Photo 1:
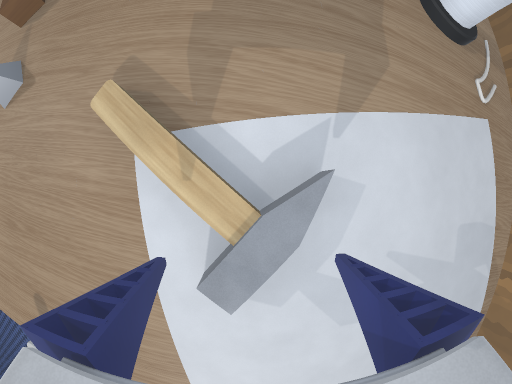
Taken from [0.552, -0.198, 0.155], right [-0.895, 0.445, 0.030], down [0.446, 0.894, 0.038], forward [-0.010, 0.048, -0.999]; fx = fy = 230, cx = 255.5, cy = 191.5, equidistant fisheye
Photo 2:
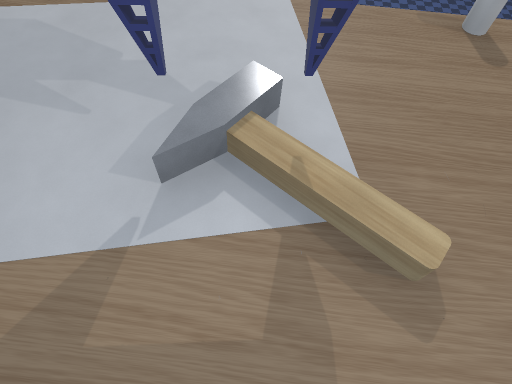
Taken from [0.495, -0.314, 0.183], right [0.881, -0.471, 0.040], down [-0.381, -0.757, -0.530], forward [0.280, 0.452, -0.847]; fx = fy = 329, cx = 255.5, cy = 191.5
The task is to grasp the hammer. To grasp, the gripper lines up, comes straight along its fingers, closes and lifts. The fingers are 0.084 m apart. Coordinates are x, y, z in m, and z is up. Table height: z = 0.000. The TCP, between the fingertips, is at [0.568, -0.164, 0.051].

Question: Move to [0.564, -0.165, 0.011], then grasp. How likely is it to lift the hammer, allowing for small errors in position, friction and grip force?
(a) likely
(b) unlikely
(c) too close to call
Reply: c

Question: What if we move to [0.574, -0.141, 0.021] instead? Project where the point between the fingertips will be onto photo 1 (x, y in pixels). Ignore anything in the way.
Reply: [257, 281]

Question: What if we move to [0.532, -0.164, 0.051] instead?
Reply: [319, 227]
